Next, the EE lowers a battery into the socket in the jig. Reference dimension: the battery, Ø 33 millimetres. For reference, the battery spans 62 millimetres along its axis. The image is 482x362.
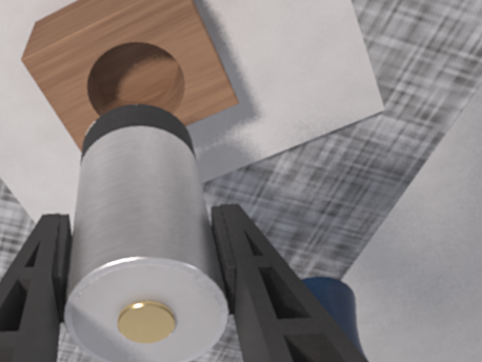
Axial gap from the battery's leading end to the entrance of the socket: 41.6 mm
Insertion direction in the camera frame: [0.00, -0.50, 0.87]

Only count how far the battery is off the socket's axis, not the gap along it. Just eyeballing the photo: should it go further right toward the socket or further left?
It should go further right.

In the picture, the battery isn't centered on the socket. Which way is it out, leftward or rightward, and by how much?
Leftward, 1.0 mm

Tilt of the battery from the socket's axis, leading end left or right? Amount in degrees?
0°
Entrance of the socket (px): [135, 87]
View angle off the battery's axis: 33°
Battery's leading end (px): [137, 152]

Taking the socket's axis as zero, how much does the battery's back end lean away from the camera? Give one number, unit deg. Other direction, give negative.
0
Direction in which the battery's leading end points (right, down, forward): [0.01, -0.49, 0.87]
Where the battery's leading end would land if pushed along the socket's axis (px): [133, 89]
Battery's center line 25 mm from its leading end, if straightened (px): [140, 205]
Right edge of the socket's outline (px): [184, 84]
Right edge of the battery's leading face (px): [192, 148]
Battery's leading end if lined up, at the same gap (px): [140, 150]
